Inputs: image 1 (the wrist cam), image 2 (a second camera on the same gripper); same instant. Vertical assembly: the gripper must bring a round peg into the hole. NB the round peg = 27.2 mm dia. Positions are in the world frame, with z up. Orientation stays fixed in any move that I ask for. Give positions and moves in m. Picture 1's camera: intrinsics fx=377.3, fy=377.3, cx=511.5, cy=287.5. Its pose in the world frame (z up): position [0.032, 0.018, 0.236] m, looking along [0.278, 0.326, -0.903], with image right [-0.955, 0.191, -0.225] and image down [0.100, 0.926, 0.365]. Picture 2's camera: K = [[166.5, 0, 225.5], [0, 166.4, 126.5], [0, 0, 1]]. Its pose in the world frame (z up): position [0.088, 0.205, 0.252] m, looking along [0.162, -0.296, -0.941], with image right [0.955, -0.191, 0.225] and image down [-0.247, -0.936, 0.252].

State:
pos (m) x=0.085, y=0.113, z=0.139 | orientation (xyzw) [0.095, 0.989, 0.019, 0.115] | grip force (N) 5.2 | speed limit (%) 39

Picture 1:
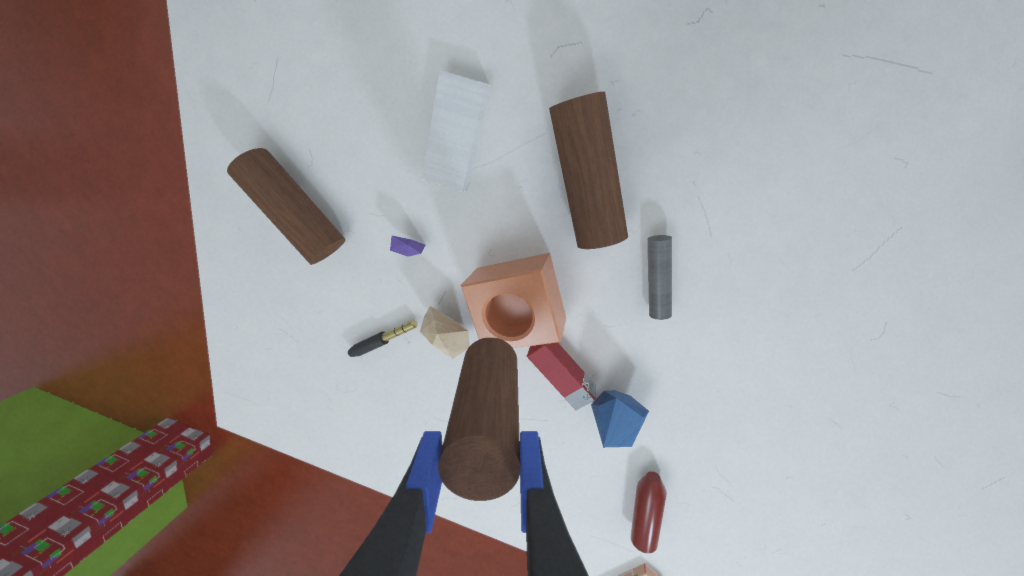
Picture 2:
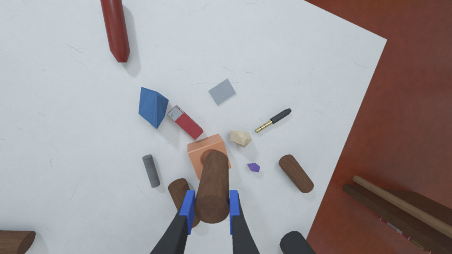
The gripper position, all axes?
x=0.085, y=0.113, z=0.139
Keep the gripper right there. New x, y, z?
x=0.085, y=0.113, z=0.139
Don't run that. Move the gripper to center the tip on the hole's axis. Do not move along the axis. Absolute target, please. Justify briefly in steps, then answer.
Now at x=0.085, y=0.113, z=0.139
Move by x=-0.004, y=-0.011, z=0.000
x: 0.085 - 0.004 = 0.081
y: 0.113 - 0.011 = 0.102
z: 0.139 + 0.000 = 0.139
So: x=0.081, y=0.102, z=0.139
